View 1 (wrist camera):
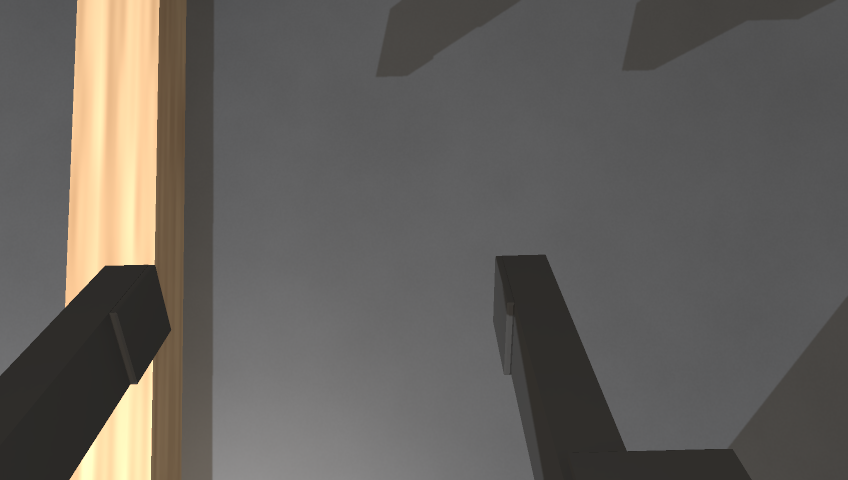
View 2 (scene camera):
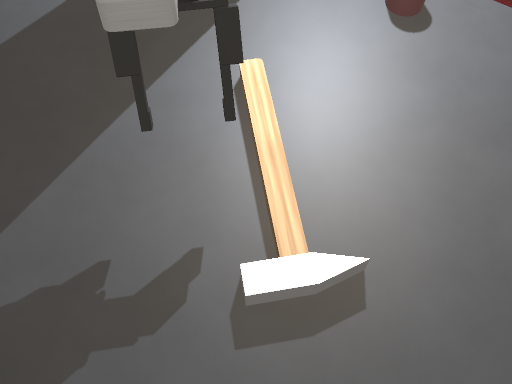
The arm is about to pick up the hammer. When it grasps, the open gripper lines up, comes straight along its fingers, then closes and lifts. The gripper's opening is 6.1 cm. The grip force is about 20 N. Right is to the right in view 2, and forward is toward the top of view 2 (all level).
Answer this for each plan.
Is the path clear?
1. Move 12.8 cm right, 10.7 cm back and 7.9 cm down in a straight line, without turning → No.
